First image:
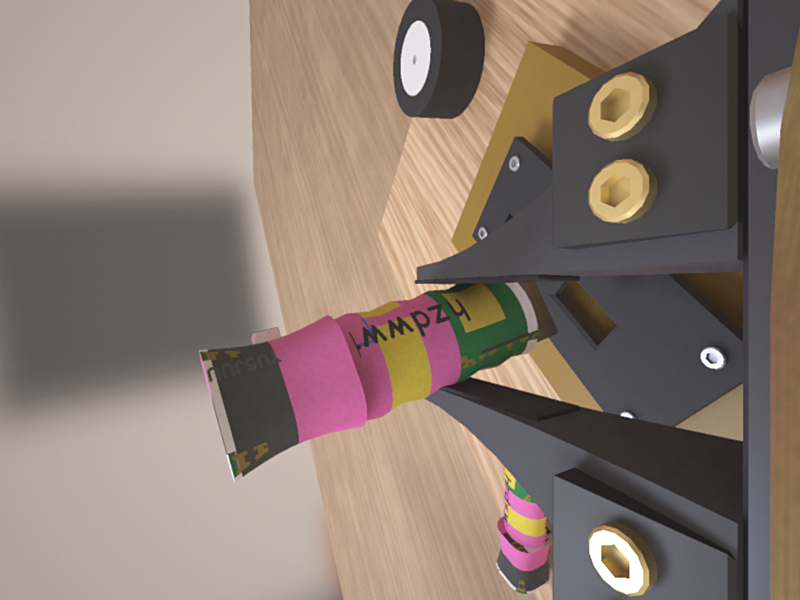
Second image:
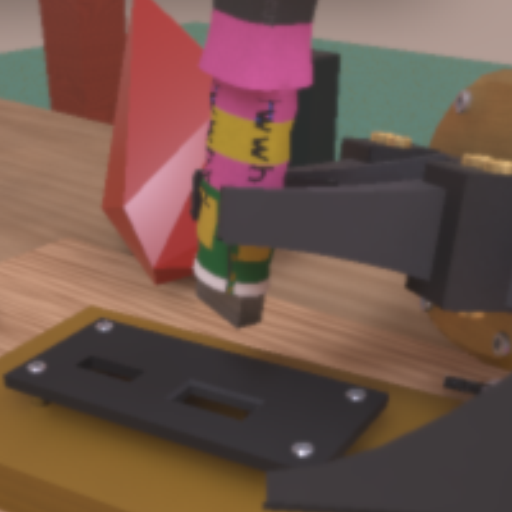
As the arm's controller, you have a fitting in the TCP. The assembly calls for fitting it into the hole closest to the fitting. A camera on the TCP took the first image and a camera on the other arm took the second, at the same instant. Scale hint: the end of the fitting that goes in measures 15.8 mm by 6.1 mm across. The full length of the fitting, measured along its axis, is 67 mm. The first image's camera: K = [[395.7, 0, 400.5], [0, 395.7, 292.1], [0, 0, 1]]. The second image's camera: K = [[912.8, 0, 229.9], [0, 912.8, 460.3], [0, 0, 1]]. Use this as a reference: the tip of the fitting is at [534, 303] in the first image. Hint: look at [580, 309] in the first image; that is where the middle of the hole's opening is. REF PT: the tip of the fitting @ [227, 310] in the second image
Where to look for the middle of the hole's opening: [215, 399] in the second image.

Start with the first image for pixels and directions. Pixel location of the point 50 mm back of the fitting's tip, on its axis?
[327, 376]
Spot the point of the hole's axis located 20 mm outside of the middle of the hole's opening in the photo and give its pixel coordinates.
[519, 322]
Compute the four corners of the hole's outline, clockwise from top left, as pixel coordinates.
[567, 273], [614, 326], [595, 346], [552, 294]
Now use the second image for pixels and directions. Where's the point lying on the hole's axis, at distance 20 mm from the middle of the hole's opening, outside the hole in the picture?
[213, 315]
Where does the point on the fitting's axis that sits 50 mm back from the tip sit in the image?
[257, 62]
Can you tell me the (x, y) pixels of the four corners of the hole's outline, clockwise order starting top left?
[170, 397], [191, 381], [260, 401], [241, 418]
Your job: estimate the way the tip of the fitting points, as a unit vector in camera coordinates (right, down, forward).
[-0.11, 0.79, 0.60]
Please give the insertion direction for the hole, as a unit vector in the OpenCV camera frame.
[0.01, 0.83, 0.55]
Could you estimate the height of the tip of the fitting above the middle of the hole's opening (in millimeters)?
18.7 mm
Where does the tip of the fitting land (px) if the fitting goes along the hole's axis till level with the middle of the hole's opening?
[228, 387]
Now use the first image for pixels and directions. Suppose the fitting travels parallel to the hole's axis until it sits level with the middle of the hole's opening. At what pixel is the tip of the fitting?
[593, 292]
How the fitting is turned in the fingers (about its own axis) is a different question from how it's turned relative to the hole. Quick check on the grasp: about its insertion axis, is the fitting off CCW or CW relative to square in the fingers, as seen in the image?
CCW
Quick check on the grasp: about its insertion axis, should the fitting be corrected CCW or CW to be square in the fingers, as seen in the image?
CW
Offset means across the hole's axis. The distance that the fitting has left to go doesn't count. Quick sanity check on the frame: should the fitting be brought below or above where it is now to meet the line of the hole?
Below
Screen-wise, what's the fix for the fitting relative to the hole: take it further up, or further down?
Take it further down on the screen.
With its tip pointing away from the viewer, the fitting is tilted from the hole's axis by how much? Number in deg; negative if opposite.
+4
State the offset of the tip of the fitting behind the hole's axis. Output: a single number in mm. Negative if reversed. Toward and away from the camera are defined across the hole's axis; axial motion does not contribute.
-4.9
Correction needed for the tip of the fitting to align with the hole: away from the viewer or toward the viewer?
Away
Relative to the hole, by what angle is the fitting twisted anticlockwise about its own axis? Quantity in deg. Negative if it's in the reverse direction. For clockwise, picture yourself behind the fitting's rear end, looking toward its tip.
-24
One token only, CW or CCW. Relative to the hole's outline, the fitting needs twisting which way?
CCW
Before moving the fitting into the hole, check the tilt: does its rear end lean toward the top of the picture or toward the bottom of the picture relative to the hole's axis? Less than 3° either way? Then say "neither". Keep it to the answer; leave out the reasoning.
Down
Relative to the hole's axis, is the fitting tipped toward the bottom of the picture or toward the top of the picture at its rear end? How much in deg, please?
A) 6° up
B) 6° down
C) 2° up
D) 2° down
B
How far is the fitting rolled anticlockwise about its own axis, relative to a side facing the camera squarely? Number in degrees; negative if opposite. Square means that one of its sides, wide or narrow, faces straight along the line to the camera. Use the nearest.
+4
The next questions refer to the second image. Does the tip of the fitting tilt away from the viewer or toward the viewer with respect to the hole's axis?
Away
